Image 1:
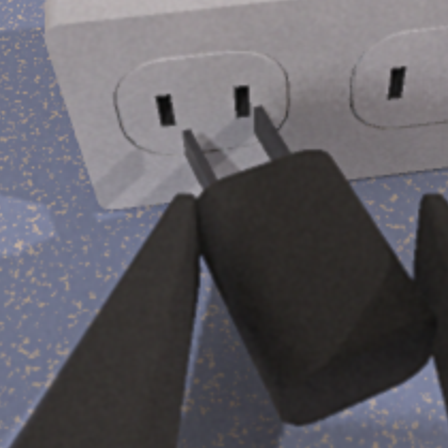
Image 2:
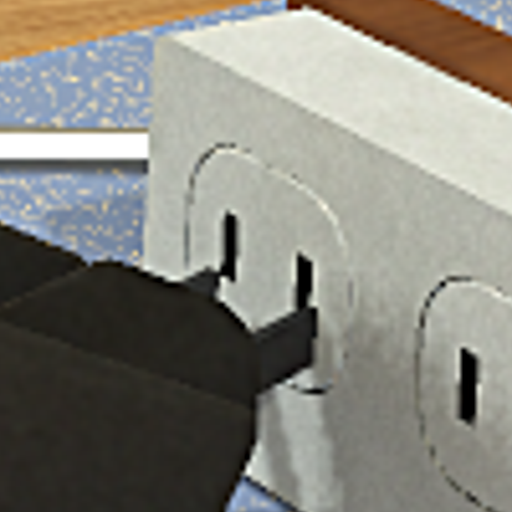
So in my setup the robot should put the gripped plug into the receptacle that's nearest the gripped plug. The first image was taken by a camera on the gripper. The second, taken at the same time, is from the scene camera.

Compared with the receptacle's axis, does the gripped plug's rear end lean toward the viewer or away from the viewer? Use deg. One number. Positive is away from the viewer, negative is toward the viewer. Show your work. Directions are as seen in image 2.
If it were straight, the gripped plug would be seen about 55° from end-on
It's seen about 42° from end-on
Its rear end leans 55 - 42 = 13° toward the viewer, so its leading end points away from the viewer
Answer: -13
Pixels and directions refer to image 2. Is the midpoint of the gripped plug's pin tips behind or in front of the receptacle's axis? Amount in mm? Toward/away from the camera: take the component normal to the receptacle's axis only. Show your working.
Image 2: leading end at (263, 314), receptacle at (266, 268)
Image 1: leading end at (222, 129), receptacle at (204, 106)
Let g be the gap along the axis, d the offset away from image 2's camera, and s the offset downward in image 2
s ≈ 4.5 mm
In image 2 it looks 1.5 mm out along the axis: 0.82 g + 0.58 d = 1.5
In image 1 it looks 2.5 mm across the axis (right is positive): -0.87 d + 0.49 s = 2.5
Solving: g = 2.1 mm, d = -0.3 mm
Answer: In front, 0.3 mm
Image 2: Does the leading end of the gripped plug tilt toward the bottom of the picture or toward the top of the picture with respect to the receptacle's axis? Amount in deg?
Up, 8°
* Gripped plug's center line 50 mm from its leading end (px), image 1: (363, 378)
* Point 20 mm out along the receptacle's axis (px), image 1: (216, 200)
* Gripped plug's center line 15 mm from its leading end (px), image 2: (175, 359)
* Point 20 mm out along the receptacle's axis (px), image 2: (111, 305)
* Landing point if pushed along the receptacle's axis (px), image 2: (278, 310)
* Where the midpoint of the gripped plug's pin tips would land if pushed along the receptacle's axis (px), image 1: (220, 120)
